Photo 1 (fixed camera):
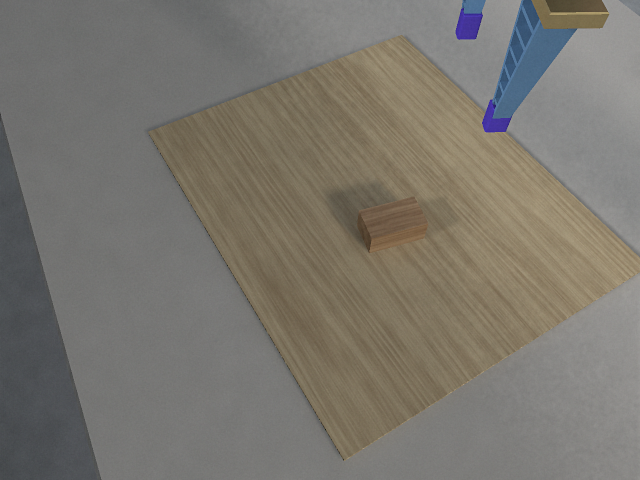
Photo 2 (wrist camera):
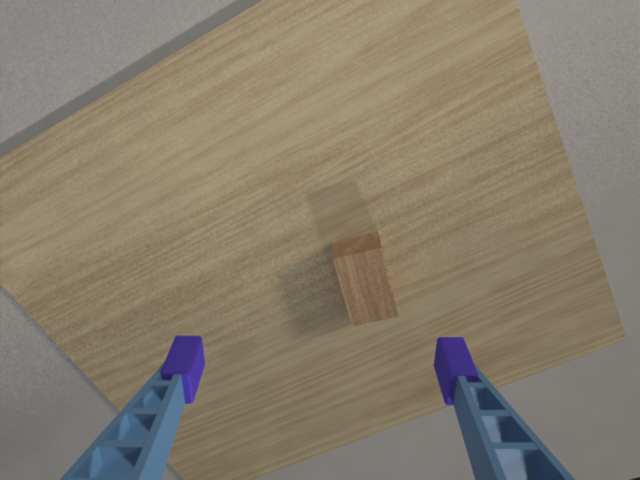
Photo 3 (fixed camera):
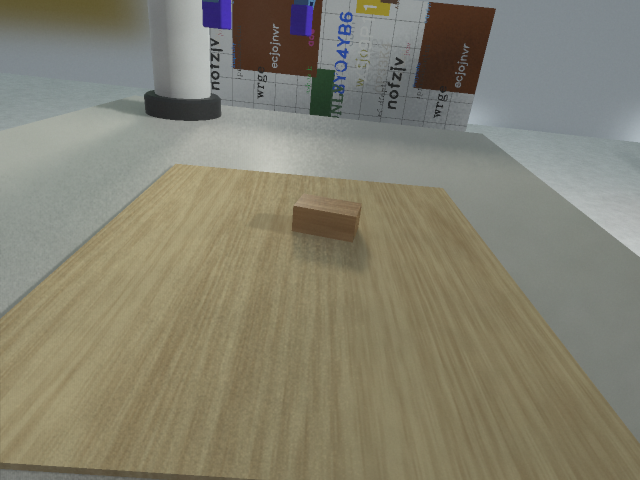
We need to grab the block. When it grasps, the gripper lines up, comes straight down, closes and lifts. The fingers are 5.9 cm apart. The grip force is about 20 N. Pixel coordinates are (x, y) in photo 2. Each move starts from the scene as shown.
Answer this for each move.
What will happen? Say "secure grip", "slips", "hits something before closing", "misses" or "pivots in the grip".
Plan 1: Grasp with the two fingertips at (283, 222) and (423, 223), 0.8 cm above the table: misses
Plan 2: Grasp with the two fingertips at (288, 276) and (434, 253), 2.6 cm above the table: misses
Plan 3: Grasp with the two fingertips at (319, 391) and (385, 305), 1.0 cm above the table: hits something before closing
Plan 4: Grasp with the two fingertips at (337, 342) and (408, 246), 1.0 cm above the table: secure grip
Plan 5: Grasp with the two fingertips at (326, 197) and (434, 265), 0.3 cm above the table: slips
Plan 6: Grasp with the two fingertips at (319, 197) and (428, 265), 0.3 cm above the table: slips
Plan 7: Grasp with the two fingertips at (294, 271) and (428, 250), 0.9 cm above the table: secure grip
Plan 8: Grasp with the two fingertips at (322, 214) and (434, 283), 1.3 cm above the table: slips
